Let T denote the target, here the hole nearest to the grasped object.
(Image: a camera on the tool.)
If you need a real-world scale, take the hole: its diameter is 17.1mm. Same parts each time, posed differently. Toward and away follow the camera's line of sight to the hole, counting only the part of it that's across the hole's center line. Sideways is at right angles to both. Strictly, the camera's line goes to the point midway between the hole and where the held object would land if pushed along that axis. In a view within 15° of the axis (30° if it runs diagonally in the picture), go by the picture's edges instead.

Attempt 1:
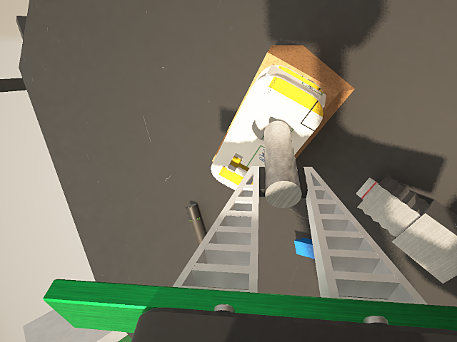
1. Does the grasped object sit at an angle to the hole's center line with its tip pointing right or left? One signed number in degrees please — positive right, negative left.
-11
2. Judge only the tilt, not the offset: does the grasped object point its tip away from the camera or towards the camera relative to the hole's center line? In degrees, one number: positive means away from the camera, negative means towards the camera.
8
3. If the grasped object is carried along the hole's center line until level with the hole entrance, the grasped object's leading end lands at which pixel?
(278, 128)
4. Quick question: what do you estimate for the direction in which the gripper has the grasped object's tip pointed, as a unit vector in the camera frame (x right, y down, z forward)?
[0.10, -0.58, 0.81]

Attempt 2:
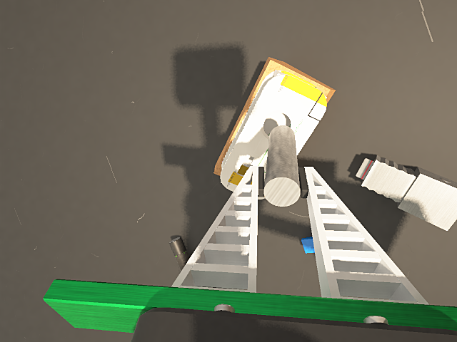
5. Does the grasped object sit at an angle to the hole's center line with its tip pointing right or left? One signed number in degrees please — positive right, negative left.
8
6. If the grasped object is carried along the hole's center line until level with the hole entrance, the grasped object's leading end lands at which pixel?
(276, 122)
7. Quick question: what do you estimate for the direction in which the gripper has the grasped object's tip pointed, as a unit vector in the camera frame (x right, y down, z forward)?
[0.17, -0.51, 0.84]

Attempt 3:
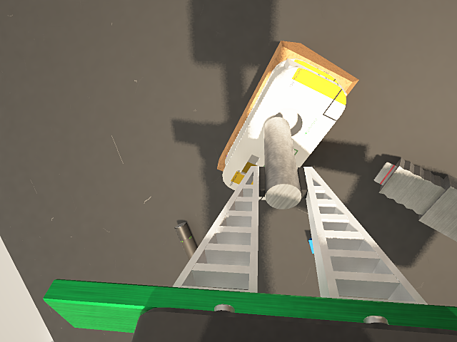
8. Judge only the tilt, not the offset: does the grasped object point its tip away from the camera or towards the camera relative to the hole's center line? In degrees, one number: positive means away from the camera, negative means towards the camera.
-2
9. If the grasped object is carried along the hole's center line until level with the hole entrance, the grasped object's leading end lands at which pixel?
(276, 124)
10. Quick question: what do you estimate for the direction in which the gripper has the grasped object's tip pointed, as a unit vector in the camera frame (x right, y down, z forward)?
[0.09, -0.63, 0.77]

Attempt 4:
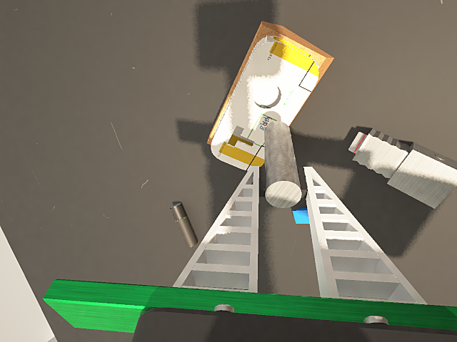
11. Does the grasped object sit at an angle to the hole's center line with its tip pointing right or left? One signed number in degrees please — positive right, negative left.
0
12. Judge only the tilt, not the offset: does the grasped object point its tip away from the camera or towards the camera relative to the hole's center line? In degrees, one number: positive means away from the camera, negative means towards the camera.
1
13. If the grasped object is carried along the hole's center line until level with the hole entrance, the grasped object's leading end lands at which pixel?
(275, 110)
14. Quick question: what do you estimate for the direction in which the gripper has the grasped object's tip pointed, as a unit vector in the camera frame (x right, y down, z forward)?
[0.10, -0.58, 0.81]

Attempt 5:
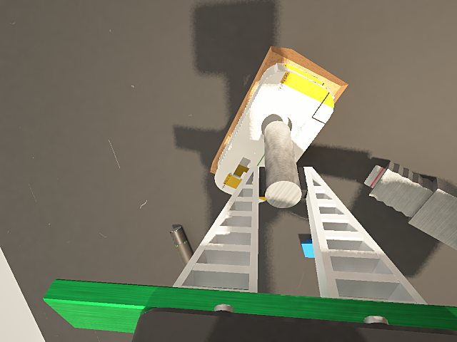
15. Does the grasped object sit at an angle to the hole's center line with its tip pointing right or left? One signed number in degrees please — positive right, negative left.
0
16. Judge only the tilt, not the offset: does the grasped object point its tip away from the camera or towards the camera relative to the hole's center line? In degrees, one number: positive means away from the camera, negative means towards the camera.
0
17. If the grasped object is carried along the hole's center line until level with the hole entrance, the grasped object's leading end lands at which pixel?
(276, 128)
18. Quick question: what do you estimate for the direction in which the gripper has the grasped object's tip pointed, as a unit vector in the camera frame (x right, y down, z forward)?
[0.10, -0.58, 0.81]

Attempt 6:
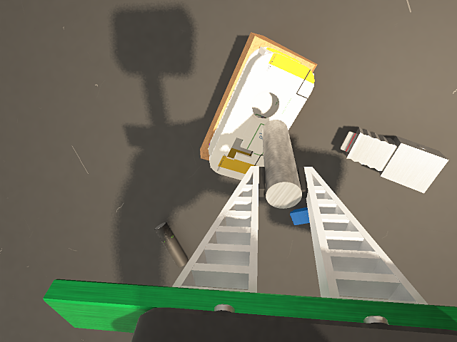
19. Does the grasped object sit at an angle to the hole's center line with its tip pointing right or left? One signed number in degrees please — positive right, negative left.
10
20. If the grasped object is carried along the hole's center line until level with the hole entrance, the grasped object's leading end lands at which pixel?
(263, 111)
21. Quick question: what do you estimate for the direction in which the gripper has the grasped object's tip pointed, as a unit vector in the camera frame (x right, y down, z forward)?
[0.08, -0.60, 0.80]

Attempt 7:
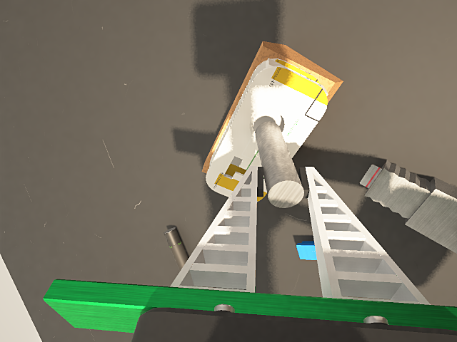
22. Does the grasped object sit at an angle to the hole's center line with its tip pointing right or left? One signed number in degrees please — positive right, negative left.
-7
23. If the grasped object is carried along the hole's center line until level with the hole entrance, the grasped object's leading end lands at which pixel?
(267, 132)
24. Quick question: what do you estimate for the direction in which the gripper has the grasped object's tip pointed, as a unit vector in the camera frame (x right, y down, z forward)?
[-0.01, -0.57, 0.82]

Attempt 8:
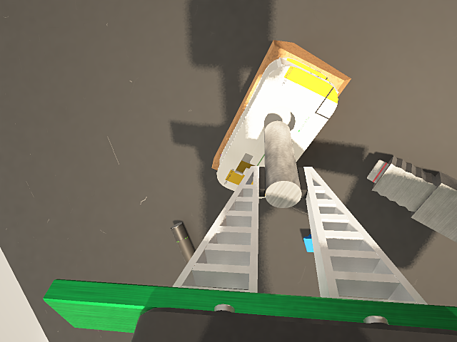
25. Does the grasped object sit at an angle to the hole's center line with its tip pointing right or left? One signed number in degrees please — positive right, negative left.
0
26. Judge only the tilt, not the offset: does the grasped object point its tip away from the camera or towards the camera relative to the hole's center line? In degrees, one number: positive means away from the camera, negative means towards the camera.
1
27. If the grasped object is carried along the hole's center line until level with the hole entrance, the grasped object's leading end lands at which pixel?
(276, 127)
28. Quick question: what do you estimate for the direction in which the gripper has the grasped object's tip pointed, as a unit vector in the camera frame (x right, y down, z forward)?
[0.10, -0.58, 0.81]
